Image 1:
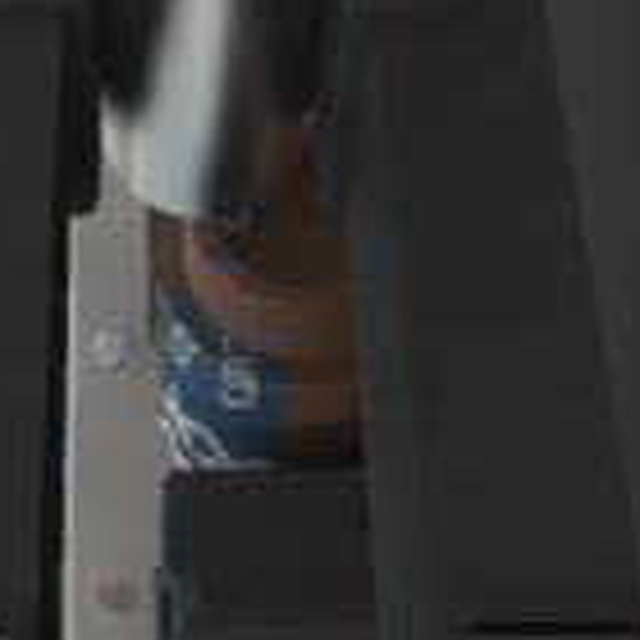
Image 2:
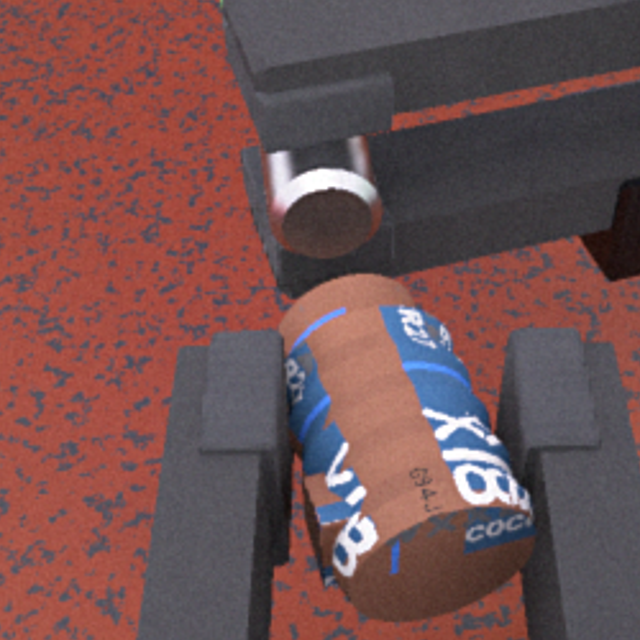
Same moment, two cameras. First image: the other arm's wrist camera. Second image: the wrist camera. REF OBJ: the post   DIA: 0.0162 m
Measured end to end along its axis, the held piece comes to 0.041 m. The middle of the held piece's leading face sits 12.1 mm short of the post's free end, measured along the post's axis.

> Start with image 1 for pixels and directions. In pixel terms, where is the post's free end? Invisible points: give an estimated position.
(204, 133)
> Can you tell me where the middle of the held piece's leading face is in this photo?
(303, 202)
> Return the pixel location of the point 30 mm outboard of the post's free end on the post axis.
(196, 270)
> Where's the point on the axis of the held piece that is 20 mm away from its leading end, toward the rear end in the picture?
(291, 316)
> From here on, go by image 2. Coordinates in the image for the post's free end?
(327, 223)
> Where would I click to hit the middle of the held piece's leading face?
(346, 327)
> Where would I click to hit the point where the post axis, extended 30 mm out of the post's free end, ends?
(356, 382)
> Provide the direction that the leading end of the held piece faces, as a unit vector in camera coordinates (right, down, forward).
[-0.30, -0.73, 0.61]
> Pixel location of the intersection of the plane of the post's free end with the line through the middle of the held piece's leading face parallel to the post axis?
(335, 269)
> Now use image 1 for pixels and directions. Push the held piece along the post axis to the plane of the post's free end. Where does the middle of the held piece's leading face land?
(313, 142)
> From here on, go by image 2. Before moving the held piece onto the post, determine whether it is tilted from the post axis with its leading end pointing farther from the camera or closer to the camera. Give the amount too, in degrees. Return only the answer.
1.1° closer
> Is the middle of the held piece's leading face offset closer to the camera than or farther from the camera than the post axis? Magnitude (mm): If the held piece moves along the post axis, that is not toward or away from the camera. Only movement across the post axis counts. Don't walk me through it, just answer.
9 mm farther
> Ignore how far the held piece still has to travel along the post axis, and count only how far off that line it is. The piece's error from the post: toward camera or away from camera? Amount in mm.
Away from camera, 9 mm.
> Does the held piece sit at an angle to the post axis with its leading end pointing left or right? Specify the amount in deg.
8.8° left
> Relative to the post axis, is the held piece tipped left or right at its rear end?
Right
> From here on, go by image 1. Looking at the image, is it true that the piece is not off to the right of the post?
No
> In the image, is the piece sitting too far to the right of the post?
Yes
